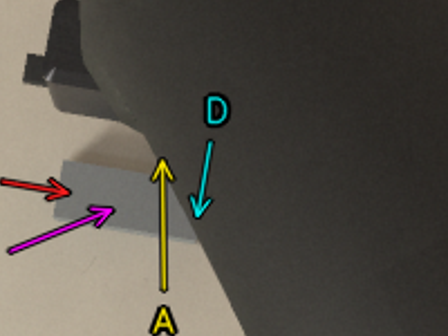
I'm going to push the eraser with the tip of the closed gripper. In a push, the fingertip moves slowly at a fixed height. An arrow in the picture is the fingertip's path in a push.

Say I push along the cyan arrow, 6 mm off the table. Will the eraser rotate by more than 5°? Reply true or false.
true

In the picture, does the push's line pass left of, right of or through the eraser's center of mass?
Right of it

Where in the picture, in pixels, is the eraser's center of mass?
[130, 202]

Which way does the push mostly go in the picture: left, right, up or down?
down
